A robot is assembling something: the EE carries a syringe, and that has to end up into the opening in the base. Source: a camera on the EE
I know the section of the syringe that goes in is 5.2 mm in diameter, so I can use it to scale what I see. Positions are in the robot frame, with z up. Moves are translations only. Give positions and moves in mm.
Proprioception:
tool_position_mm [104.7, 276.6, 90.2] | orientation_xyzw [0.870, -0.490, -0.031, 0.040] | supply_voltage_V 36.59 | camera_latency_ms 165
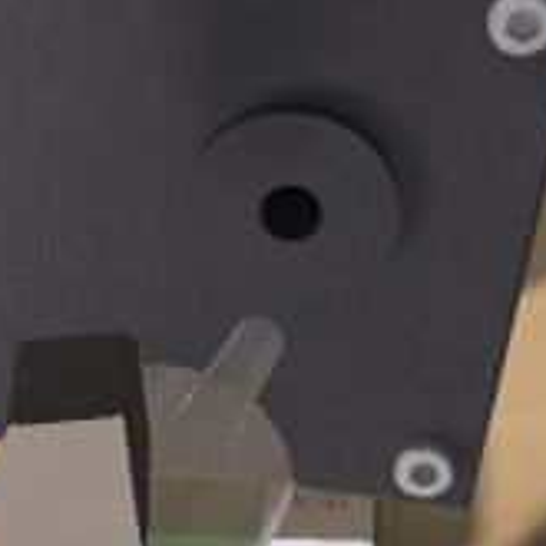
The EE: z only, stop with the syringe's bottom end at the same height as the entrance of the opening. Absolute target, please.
[104.7, 276.6, 72.1]
